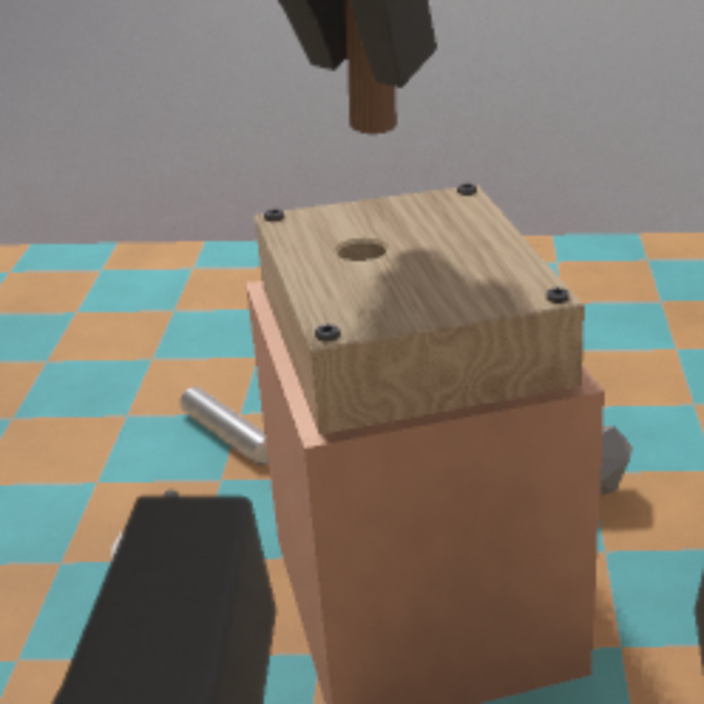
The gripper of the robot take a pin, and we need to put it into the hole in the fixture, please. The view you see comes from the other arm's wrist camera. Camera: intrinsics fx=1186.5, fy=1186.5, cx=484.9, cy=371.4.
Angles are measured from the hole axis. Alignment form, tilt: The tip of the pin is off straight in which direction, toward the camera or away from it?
The tip is off straight by 6° away from the camera.

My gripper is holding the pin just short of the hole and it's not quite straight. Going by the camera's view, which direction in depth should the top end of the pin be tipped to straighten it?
Away from the camera

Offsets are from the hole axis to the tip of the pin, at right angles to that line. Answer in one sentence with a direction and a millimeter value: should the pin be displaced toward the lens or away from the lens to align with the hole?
It should be displaced 12 mm toward the lens.

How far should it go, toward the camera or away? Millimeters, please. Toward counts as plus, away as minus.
+12 mm

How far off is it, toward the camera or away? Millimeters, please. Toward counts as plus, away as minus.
-12 mm

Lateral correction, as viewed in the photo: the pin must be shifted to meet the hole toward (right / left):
Left

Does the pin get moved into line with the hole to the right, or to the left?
left

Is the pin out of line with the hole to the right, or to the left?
right
